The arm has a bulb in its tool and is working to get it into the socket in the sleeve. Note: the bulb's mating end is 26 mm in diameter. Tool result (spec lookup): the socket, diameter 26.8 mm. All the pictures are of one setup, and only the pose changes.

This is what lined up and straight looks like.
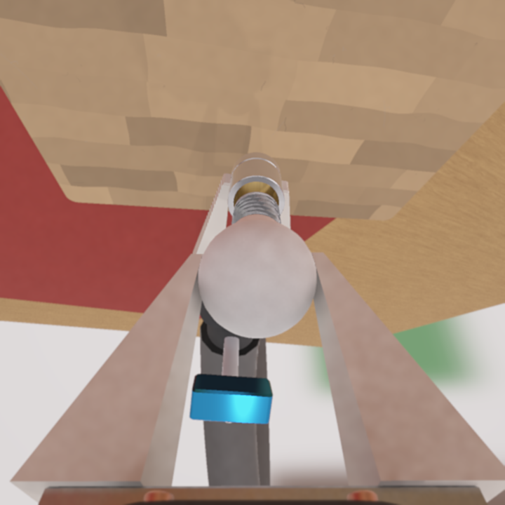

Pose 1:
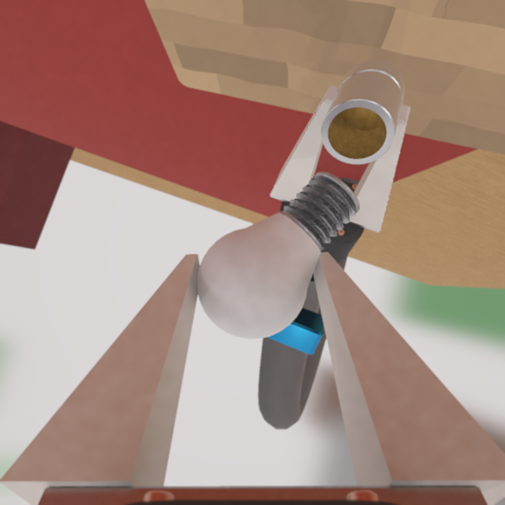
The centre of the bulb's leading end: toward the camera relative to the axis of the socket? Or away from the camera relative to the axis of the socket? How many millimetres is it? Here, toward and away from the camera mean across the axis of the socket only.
away, 10 mm
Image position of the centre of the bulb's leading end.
[338, 191]
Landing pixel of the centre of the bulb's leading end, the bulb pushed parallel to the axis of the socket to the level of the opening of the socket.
[351, 152]

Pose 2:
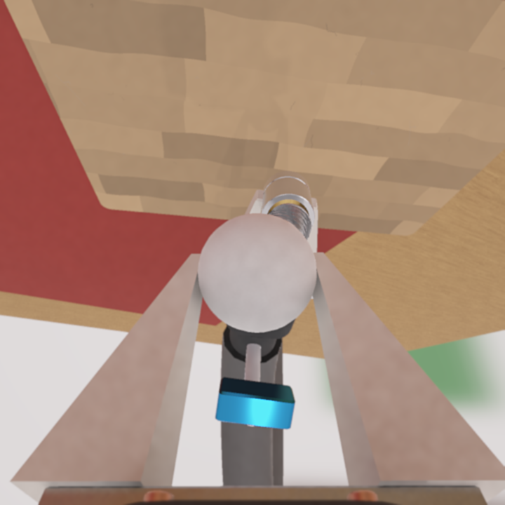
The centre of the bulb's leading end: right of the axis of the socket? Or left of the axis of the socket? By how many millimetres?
right, 1 mm
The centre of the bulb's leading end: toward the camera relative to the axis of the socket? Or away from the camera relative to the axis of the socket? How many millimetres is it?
toward, 7 mm
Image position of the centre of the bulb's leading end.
[289, 224]
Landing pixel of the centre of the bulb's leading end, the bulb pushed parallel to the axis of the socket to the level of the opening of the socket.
[288, 208]
